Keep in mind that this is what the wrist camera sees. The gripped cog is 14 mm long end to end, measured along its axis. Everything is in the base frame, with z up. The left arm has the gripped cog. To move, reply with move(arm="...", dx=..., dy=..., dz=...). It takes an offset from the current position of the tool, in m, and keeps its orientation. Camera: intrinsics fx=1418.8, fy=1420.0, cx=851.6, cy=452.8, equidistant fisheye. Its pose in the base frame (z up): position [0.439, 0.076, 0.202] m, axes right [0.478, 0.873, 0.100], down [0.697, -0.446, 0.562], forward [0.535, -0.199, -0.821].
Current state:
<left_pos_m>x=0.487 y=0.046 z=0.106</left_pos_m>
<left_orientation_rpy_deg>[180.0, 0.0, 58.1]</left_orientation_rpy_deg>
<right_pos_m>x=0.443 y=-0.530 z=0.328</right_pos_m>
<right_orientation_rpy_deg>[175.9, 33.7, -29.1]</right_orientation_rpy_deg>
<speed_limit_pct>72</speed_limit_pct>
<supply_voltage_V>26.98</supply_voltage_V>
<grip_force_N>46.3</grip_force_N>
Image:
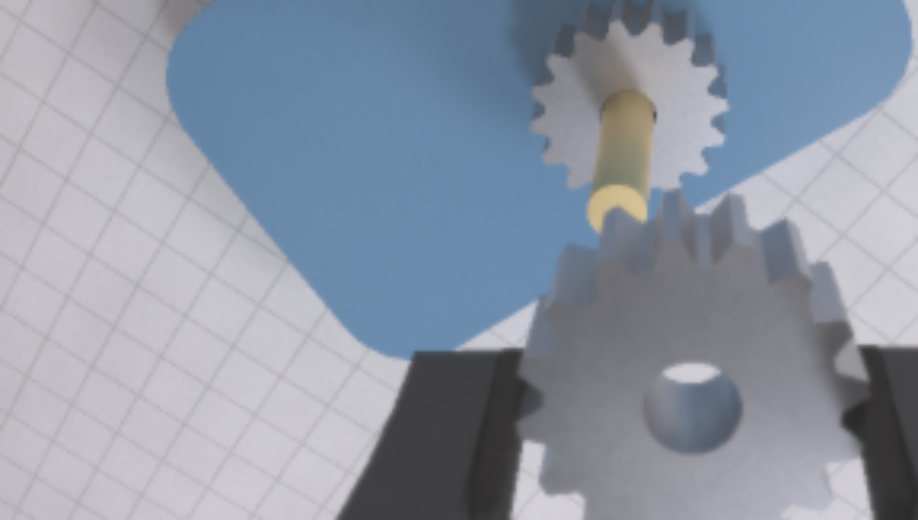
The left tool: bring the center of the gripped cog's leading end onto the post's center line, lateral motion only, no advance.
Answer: move(arm="left", dx=0.002, dy=-0.011, dz=0.000)

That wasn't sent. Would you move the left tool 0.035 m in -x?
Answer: move(arm="left", dx=-0.035, dy=0.000, dz=0.000)
